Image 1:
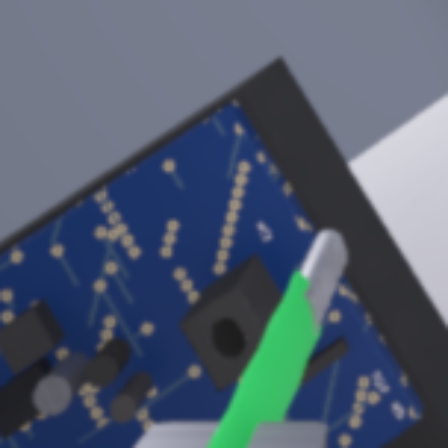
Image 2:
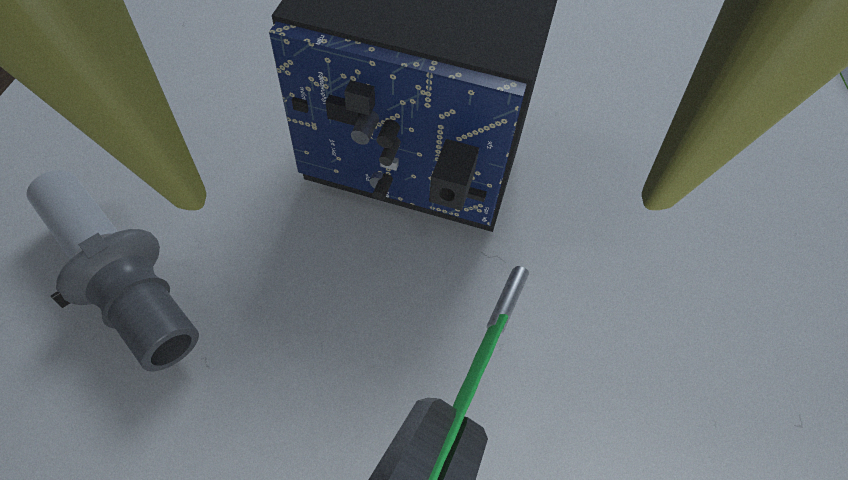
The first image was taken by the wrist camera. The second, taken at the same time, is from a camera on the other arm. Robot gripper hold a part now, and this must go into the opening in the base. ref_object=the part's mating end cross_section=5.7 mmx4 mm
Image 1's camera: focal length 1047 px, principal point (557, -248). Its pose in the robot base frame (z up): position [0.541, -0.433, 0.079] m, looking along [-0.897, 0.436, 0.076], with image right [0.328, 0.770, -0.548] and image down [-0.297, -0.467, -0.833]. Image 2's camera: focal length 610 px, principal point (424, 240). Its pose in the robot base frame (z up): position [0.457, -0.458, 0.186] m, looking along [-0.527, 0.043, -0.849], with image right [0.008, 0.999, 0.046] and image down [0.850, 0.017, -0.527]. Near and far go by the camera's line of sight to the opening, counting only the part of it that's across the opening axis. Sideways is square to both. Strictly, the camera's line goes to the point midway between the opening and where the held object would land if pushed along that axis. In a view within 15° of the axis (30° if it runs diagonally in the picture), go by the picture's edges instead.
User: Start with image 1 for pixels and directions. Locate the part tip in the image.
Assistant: (331, 249)

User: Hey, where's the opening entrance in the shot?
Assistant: (227, 339)

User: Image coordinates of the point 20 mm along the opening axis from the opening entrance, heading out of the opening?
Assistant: (193, 399)

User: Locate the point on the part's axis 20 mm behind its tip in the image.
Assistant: (295, 329)

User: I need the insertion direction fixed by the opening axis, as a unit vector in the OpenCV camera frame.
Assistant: [-0.08, 0.14, 0.99]

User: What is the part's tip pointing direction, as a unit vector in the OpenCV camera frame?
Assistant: [0.00, 0.00, 1.00]

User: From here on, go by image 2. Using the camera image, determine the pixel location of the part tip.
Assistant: (520, 271)

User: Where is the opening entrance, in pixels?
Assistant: (446, 195)

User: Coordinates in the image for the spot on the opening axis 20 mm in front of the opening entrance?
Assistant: (426, 251)

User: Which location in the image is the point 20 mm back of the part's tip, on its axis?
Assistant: (491, 338)

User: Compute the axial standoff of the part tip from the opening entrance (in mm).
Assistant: 21 mm

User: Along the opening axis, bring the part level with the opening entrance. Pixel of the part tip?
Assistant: (537, 206)

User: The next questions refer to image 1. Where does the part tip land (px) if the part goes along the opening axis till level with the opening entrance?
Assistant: (349, 205)

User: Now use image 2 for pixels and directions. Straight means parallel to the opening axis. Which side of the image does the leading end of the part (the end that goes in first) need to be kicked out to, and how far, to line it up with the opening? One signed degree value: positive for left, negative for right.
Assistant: 8.2°

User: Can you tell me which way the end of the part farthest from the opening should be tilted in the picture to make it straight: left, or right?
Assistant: Right

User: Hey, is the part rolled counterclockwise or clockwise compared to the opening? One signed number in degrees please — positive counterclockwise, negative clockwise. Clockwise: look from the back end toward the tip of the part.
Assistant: -17.2

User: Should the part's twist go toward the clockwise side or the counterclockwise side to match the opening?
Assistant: counterclockwise

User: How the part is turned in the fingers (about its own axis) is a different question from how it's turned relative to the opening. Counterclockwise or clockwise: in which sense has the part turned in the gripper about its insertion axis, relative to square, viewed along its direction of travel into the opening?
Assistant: Counterclockwise

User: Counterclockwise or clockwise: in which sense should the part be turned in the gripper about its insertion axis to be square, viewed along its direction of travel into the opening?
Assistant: Clockwise

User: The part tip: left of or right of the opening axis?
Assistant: right

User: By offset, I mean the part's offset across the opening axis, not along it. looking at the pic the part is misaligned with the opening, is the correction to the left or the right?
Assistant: to the left

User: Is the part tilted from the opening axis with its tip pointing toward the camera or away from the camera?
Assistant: toward

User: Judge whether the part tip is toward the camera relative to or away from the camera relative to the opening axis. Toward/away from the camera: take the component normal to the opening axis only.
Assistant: toward

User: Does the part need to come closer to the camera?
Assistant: No.

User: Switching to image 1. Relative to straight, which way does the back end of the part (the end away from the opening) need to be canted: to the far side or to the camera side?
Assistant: Camera side

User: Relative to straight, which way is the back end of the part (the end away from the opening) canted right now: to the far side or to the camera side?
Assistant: Far side
